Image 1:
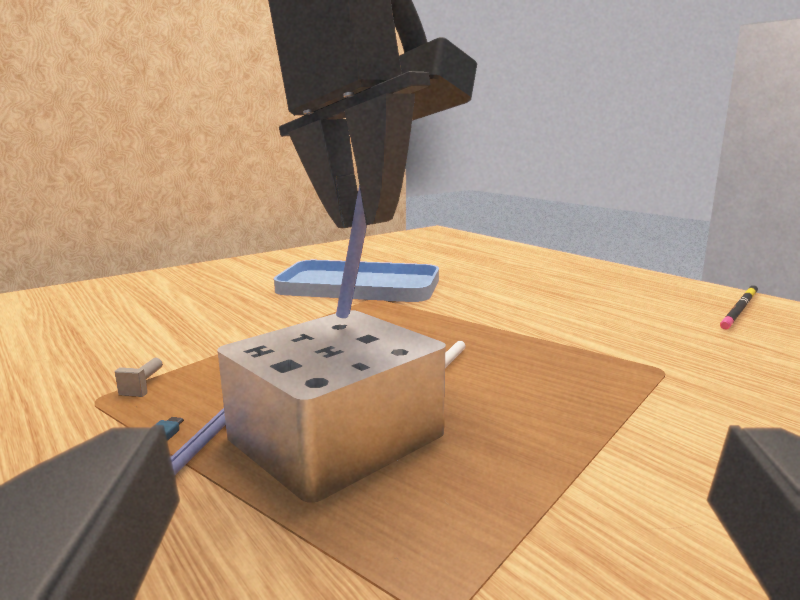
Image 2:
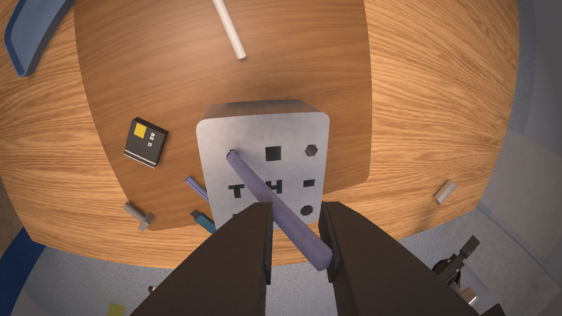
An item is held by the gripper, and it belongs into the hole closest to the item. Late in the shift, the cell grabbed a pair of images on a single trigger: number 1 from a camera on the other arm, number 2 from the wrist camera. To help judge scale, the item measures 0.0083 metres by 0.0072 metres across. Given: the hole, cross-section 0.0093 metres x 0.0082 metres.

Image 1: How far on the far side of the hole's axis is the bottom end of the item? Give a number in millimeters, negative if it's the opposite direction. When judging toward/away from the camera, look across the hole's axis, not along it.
1
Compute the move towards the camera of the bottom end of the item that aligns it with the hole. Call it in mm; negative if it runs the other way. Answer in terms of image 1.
1
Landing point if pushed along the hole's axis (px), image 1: x=342, y=326
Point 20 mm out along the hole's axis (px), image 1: x=337, y=293
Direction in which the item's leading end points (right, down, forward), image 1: [-0.21, 0.85, 0.49]
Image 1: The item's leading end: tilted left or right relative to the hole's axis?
Left
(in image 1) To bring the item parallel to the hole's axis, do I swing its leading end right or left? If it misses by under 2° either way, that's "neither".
Right
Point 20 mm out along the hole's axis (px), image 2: x=233, y=173
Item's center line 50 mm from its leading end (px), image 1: x=357, y=234
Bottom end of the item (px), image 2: x=233, y=158
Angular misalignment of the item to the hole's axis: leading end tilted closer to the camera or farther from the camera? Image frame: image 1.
Farther
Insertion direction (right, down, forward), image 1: [0.01, 0.95, 0.30]
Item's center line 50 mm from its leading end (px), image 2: x=273, y=205
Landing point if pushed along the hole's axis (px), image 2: x=232, y=153
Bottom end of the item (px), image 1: x=342, y=314
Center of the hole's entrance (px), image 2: x=232, y=157
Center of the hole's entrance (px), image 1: x=338, y=327
